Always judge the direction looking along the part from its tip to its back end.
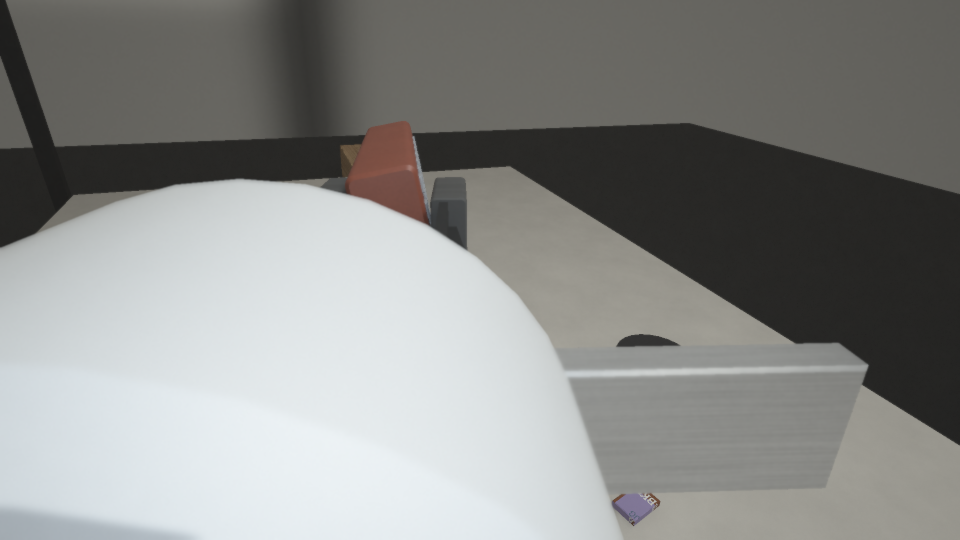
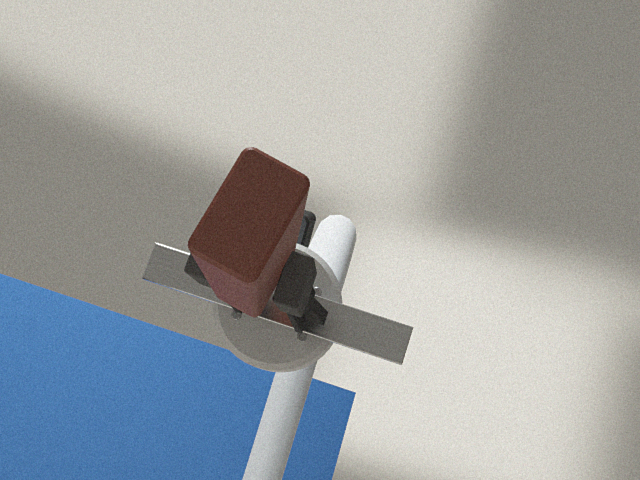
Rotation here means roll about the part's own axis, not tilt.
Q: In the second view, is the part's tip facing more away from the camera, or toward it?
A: toward
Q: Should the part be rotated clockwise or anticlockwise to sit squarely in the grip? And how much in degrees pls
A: 10° anticlockwise
